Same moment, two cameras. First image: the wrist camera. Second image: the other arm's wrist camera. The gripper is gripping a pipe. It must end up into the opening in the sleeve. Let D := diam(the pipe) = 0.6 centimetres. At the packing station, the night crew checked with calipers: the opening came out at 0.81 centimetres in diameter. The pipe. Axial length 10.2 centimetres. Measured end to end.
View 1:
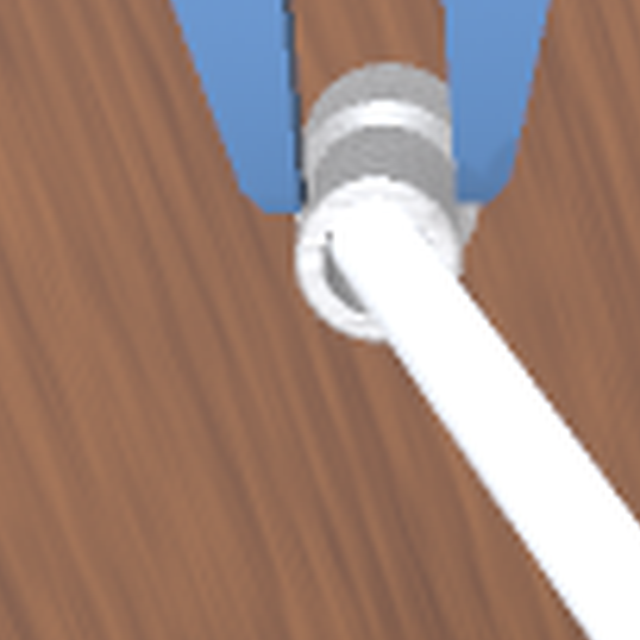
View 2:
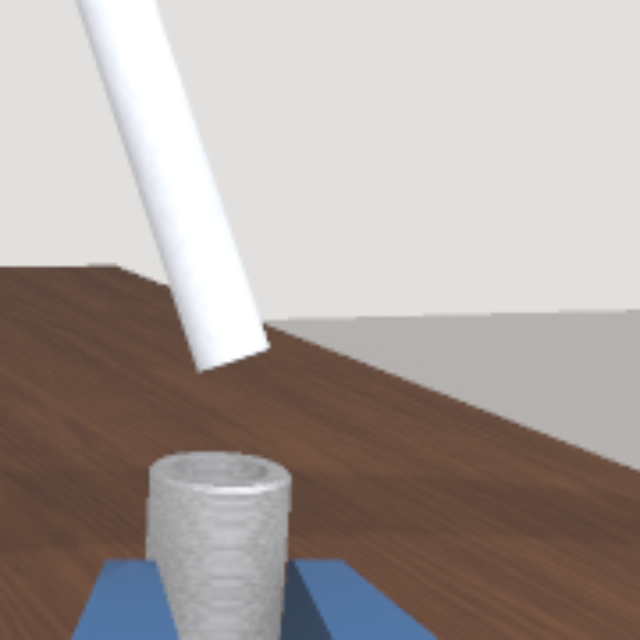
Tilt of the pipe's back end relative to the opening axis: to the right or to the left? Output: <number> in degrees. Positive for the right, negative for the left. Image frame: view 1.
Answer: 19
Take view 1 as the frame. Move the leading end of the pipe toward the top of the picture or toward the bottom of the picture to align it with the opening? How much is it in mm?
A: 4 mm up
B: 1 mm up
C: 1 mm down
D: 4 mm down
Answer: D
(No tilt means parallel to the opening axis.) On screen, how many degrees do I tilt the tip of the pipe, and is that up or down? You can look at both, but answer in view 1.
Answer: 14°, down
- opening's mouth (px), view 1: (378,262)
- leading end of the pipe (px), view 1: (372,239)
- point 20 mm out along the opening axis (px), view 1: (369,335)
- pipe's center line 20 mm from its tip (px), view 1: (473,381)
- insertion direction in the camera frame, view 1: [-0.07, -0.39, 0.92]
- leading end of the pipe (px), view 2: (233,360)
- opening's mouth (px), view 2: (220,468)
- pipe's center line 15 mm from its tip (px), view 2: (175,183)
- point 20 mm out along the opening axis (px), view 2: (234,233)
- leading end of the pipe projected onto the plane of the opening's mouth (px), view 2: (226,482)
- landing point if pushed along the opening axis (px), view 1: (376,206)
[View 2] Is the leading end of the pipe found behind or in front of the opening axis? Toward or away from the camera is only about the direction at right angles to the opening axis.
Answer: in front
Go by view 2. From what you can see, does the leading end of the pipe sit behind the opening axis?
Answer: no
